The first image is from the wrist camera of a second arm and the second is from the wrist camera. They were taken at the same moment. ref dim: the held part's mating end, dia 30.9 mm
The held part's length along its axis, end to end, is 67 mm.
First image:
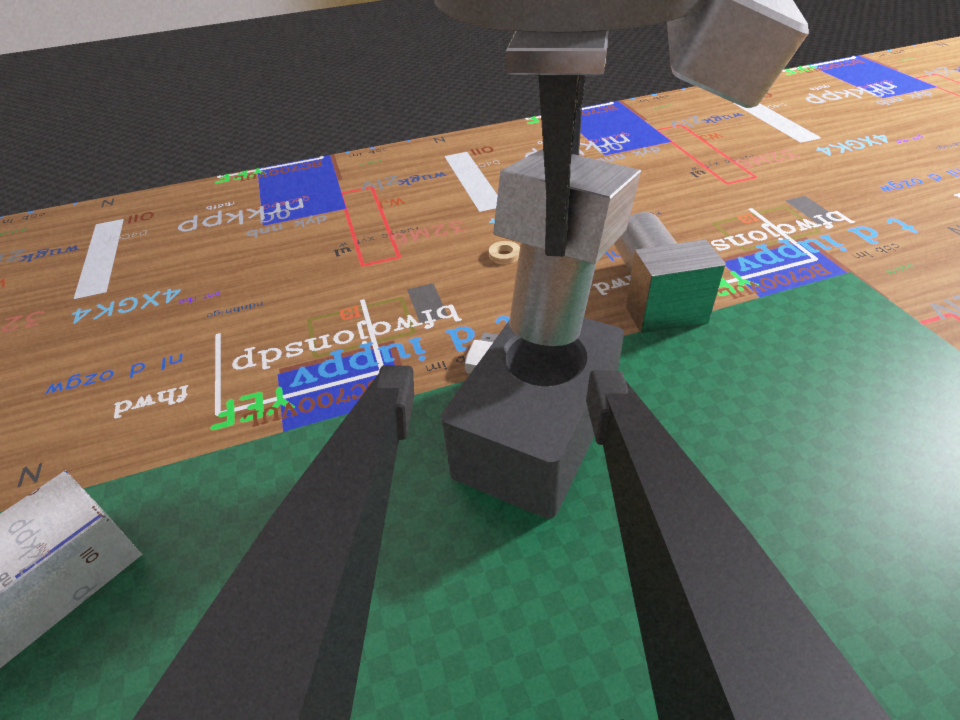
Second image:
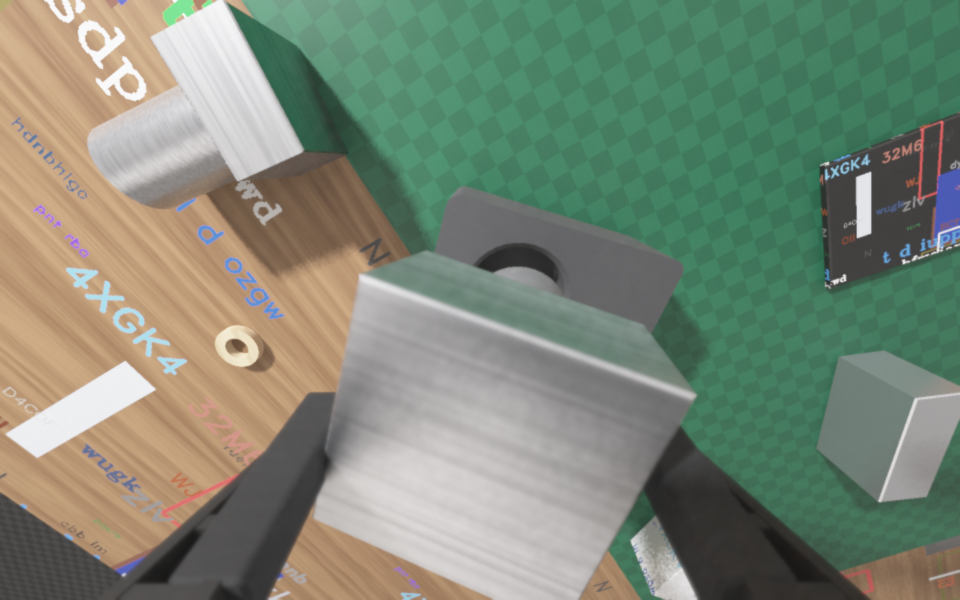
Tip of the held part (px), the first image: [544, 326]
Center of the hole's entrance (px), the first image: [544, 355]
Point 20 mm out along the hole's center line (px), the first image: [545, 321]
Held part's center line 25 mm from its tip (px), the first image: [554, 273]
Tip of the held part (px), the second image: [517, 315]
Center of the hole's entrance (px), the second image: [516, 295]
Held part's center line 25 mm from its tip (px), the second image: [508, 346]
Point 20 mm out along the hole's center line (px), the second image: [522, 319]
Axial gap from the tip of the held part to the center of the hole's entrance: 16.5 mm
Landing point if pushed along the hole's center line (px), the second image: [513, 296]
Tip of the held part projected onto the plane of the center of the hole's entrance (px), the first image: [543, 353]
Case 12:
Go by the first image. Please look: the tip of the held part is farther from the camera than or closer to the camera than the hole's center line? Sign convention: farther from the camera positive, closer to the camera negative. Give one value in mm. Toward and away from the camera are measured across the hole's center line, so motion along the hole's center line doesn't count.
1.2
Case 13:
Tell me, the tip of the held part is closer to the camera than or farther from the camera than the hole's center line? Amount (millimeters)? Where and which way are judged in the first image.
1.2 mm farther
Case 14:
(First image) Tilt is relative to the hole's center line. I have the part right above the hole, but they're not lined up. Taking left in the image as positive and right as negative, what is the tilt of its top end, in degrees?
-7.6°
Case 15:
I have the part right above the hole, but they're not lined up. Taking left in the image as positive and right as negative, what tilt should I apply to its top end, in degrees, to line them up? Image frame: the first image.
7.6°
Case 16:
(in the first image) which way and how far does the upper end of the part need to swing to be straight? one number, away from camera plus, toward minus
-10.7°
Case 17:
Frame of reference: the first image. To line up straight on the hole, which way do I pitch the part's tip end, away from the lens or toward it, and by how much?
Away from the lens, 10.7°
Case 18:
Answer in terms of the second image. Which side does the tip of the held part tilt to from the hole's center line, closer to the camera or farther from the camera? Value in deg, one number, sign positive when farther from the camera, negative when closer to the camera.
9.4
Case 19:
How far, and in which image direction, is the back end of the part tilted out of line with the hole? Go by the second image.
9.1° to the left
